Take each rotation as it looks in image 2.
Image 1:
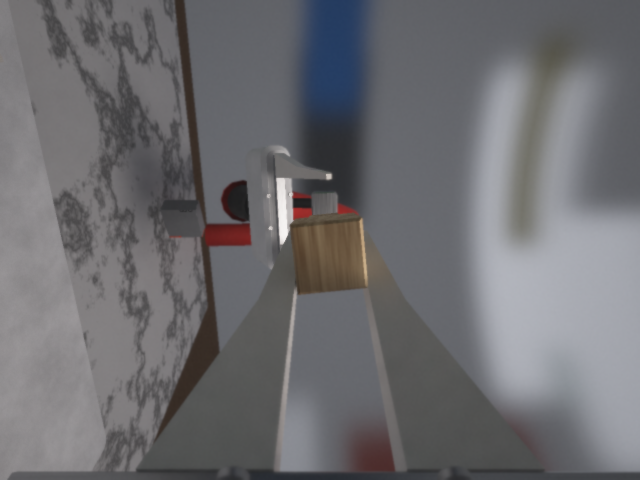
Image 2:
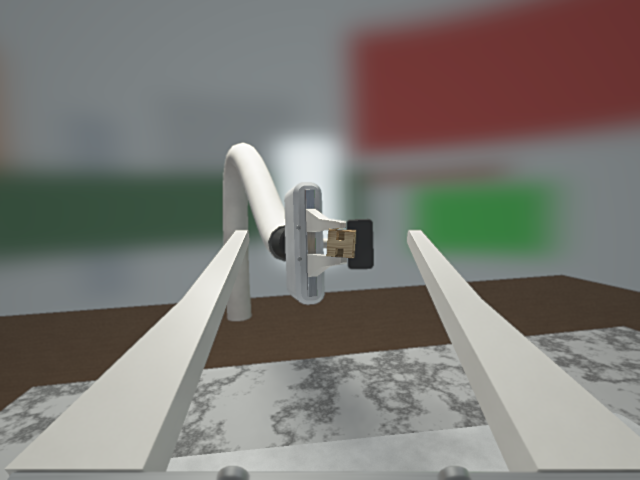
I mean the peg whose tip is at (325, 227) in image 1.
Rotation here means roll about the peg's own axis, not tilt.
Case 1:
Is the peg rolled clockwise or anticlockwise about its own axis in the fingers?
clockwise
